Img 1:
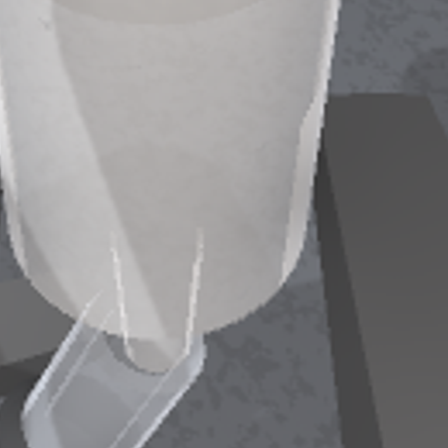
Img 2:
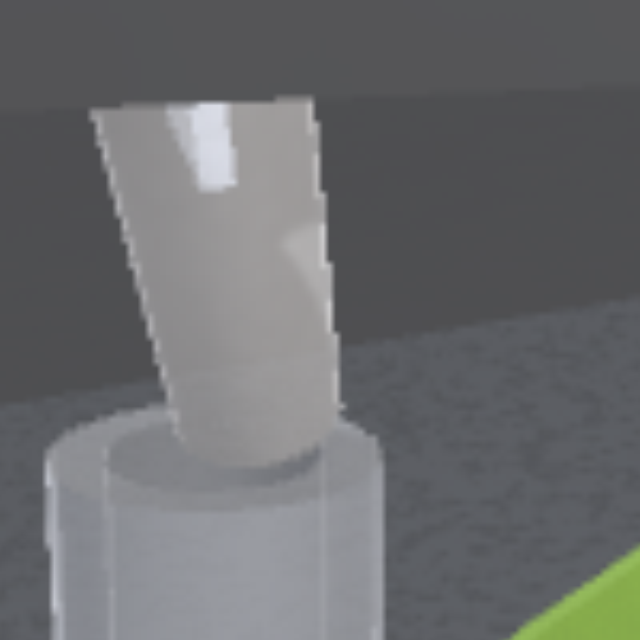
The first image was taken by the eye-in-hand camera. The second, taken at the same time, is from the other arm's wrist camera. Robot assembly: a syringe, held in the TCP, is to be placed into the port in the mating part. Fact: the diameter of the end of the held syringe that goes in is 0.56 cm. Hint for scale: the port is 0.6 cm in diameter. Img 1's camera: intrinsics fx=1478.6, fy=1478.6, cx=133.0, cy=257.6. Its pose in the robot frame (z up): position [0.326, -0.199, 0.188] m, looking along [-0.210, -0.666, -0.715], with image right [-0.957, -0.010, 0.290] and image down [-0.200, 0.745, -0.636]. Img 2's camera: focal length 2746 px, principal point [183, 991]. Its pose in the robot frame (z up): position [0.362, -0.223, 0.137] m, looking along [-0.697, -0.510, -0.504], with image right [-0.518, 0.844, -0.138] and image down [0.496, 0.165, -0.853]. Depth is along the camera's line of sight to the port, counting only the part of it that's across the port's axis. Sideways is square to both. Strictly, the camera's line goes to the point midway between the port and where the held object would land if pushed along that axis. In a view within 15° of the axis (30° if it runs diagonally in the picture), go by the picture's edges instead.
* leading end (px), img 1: [157, 343]
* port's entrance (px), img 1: [144, 337]
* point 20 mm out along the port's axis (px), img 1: [267, 164]
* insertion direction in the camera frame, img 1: [-0.36, 0.55, 0.76]
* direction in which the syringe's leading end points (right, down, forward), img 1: [0.02, 0.55, 0.84]
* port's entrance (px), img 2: [213, 454]
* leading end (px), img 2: [257, 413]
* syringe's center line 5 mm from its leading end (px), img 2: [230, 257]
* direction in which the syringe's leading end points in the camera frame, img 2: [0.16, 0.63, 0.76]
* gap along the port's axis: 0.11 cm
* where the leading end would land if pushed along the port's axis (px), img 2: [258, 454]
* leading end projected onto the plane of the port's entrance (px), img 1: [151, 351]

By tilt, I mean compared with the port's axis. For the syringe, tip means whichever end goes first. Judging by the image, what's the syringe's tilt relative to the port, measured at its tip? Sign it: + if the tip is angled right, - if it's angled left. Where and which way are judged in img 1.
17°

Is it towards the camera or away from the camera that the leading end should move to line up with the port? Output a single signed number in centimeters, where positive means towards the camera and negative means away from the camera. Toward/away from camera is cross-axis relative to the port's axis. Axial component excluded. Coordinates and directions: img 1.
-0.07

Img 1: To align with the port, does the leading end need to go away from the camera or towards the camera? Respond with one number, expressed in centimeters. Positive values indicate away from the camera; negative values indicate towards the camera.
0.07

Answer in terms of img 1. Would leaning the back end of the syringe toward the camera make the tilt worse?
Yes

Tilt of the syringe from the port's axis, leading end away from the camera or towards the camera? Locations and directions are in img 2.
away
